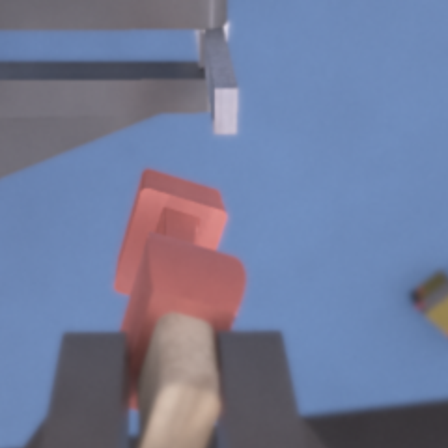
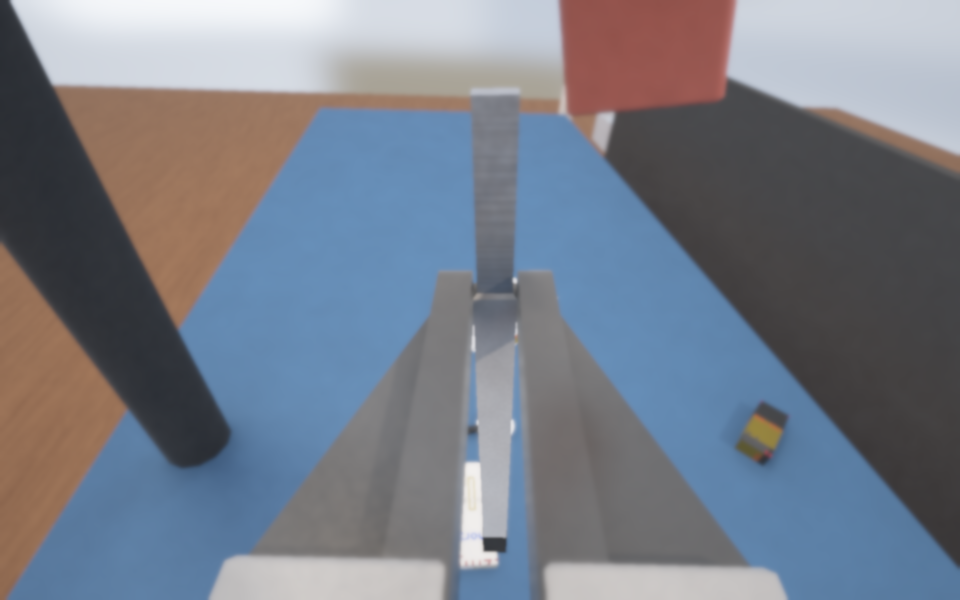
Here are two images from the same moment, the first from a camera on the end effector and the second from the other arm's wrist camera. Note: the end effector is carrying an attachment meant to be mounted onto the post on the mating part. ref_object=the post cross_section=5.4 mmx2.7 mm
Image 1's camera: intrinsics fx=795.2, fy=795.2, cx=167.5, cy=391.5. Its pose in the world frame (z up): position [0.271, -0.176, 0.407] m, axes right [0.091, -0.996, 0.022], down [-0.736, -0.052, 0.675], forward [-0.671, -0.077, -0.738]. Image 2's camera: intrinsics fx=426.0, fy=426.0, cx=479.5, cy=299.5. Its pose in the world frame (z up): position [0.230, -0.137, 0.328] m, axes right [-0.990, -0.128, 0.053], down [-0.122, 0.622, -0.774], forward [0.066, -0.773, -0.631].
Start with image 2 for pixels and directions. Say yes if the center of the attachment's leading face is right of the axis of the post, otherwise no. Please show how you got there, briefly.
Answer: Leading end at x=643, y=92, post at x=495, y=91
Gap along the axis ≈ 1.4 mm
Pushed straight on, it lands at x=639, y=108
Its miss has a component of 145.1 px right
Scale that way ≈ 9.82 px/mm
Offset = 145.1 / 9.82 = 14.8 mm
=> Yes
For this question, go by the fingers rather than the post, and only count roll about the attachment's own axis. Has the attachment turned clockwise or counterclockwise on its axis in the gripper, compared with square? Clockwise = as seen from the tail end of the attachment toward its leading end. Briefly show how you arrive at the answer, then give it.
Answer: Across its leading end, its midline runs from x=574, y=100 to x=719, y=83
Square in the fingers, that would run from x=574, y=106 to x=714, y=77
So it's rolled about 18° clockwise
=> Clockwise
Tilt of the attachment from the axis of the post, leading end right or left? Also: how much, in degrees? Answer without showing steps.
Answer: 10° right
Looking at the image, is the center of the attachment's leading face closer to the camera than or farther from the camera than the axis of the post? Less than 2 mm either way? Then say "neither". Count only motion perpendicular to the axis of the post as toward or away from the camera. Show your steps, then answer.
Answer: Image 2: leading end at x=643, y=92, post at x=495, y=91
Image 1: leading end at x=168, y=227, post at x=225, y=112
Let g be the gap along the axis, d the offset away from image 2's camera, and s the offset to the right in image 2
s ≈ 14.8 mm
In image 2 it looks -0.3 mm out along the axis: 0.97 g + 0.24 d - 0.04 s = -0.3
In image 1 it looks -9.7 mm across the axis (right is positive): 0.94 d - 0.35 s = -9.7
Solving: g = 1.5 mm, d = -4.8 mm
=> Closer
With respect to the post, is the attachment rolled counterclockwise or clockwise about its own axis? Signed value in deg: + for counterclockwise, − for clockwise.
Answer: -18
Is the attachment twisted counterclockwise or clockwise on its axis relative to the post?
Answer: Clockwise
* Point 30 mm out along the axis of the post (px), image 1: x=247, y=229
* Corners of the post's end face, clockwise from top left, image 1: x=215, y=88, x=238, y=88, x=236, y=134, x=213, y=134
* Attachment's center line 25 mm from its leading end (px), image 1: x=171, y=298
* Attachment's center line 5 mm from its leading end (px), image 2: x=644, y=31
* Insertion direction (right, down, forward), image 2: [0.02, 0.77, 0.64]
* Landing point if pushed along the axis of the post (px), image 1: x=167, y=221
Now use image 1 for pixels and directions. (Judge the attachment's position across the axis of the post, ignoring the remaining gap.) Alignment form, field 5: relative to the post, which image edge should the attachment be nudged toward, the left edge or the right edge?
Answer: Right edge
